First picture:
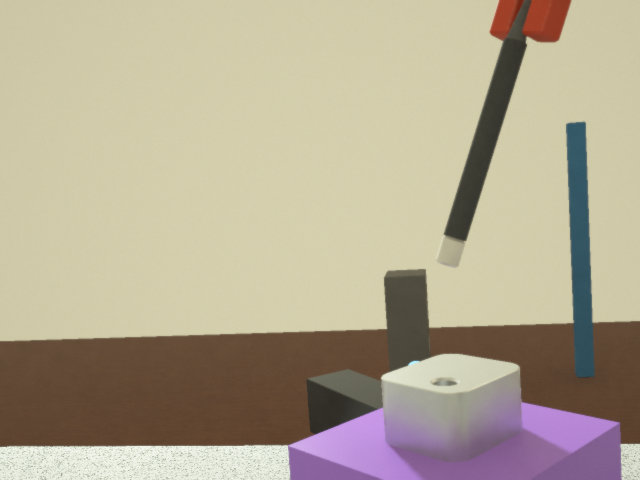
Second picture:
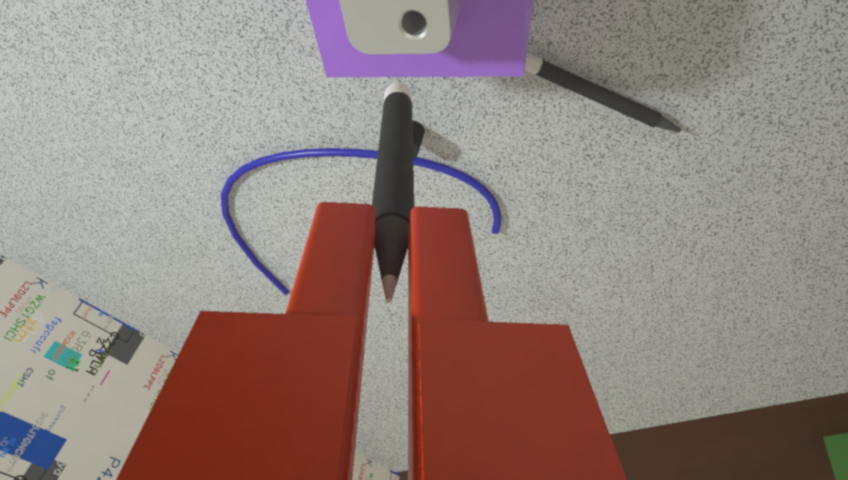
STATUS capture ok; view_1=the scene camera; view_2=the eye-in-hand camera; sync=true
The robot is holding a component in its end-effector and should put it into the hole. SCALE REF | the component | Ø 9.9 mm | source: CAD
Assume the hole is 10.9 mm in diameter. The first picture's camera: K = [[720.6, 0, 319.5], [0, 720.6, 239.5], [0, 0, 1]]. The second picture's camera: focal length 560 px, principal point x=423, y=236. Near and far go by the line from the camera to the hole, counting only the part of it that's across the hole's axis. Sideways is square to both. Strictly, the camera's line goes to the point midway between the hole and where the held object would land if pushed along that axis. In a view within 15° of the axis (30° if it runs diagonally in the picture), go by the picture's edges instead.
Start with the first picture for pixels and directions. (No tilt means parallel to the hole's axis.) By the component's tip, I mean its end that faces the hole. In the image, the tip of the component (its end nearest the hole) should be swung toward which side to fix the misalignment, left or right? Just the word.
right
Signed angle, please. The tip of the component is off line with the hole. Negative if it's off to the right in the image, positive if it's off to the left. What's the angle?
19.9°
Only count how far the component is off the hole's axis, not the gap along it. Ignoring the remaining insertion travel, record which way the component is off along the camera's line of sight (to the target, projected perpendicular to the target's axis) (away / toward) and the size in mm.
Toward, 3.7 mm
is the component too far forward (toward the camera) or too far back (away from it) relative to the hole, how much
too far forward, 3.7 mm
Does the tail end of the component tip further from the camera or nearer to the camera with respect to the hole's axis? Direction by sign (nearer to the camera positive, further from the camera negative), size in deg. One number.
-3.4
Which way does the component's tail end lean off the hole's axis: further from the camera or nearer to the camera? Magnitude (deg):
further, 3.4 degrees
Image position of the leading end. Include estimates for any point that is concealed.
x=446, y=265
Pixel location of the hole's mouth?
x=444, y=381
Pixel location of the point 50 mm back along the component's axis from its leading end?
x=481, y=150
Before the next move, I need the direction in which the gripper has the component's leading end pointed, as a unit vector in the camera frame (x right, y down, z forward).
[-0.28, 0.96, 0.09]
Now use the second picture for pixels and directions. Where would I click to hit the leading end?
x=398, y=95
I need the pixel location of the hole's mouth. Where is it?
x=413, y=24
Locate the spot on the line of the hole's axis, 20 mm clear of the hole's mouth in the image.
x=403, y=48
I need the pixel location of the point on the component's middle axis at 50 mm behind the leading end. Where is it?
x=395, y=148
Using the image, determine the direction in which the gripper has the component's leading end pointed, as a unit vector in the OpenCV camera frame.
[-0.02, -0.52, 0.85]
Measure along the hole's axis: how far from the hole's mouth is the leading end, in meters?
0.0517 m
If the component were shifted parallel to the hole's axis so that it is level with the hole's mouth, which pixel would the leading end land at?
x=424, y=26
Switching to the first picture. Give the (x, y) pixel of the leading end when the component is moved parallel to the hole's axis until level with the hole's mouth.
x=452, y=384
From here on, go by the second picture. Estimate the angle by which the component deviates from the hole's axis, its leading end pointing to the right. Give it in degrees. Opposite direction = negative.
-5.1
